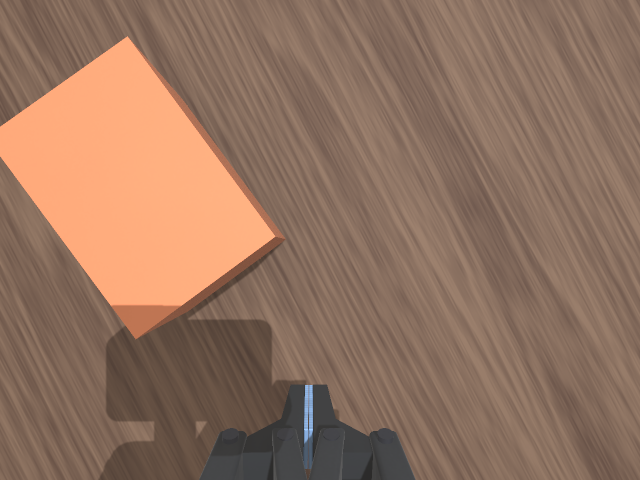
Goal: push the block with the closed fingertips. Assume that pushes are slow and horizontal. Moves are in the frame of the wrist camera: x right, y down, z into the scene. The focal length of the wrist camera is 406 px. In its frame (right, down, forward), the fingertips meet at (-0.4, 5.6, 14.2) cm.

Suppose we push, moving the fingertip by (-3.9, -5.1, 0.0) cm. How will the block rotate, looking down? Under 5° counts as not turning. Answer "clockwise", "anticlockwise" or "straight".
straight

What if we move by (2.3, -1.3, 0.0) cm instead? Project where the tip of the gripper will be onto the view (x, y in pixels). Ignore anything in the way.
(375, 364)
